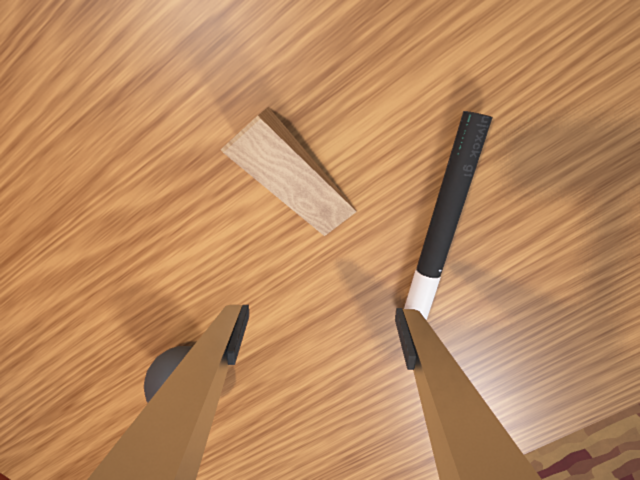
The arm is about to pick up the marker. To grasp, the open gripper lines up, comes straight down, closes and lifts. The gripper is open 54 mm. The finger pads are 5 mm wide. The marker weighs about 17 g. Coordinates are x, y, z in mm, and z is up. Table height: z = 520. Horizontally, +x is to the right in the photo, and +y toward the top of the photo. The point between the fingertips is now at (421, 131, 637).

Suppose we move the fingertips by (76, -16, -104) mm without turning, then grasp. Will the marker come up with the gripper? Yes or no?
No

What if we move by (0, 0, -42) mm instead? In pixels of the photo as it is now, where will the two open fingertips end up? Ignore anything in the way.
(264, 260) and (382, 262)

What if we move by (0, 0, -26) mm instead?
(260, 276) and (386, 279)

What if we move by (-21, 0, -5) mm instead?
(196, 302) and (337, 305)
